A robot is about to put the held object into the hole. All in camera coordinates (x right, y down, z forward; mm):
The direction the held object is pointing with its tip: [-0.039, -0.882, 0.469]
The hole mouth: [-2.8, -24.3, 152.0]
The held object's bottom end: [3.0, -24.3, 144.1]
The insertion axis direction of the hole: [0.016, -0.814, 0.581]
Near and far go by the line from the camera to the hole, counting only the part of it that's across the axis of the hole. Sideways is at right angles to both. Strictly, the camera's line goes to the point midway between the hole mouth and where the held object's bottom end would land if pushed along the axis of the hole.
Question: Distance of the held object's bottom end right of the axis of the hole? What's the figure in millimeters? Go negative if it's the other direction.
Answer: 6

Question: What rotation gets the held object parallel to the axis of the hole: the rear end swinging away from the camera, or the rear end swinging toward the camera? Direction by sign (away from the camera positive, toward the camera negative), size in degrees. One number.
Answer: -7

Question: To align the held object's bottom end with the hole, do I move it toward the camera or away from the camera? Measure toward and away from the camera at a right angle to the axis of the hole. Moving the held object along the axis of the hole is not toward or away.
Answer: away

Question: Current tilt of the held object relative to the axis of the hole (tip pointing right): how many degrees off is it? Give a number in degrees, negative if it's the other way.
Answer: -3
